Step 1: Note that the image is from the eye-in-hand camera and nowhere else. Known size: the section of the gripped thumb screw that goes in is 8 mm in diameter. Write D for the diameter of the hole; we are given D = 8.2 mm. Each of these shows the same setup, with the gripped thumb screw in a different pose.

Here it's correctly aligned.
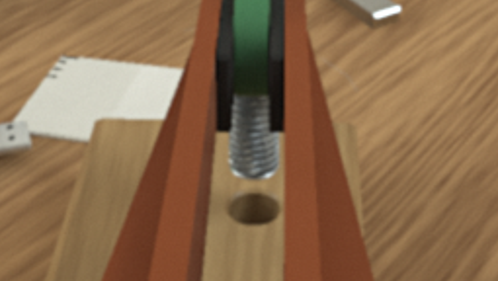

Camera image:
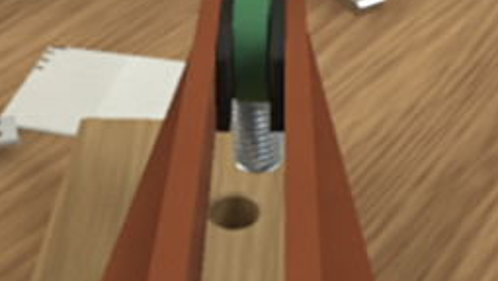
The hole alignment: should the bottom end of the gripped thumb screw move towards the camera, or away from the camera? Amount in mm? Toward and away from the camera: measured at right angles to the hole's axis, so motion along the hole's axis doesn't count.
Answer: away, 0.2 mm

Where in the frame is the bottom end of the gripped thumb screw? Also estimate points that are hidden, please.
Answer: (258, 158)

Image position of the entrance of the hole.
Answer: (234, 210)

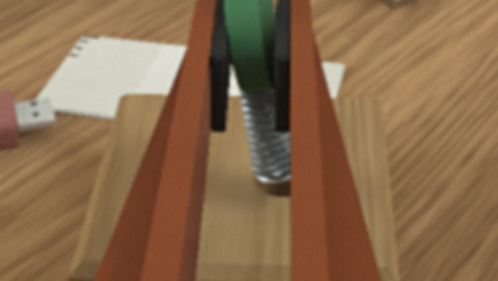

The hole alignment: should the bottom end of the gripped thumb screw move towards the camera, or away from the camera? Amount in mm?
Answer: away, 3.7 mm

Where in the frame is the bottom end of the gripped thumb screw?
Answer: (278, 170)

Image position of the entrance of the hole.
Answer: (282, 178)
